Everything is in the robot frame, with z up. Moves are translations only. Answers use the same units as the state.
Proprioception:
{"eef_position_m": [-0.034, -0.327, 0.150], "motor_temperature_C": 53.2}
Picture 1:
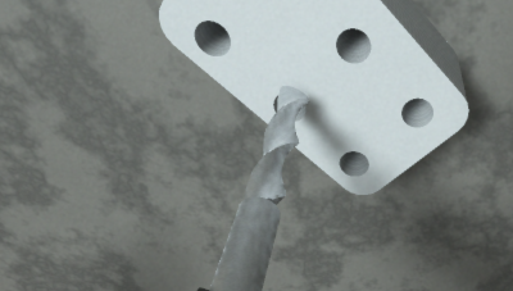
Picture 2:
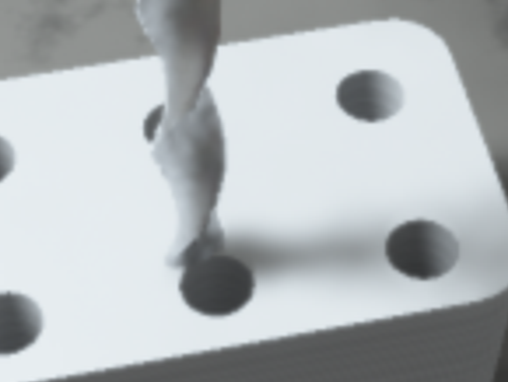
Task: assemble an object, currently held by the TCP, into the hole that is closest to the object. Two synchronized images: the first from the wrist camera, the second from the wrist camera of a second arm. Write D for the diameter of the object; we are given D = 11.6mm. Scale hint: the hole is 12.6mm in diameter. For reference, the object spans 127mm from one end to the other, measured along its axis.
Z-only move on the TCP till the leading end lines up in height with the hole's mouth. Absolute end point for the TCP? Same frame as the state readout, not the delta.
[-0.034, -0.327, 0.148]
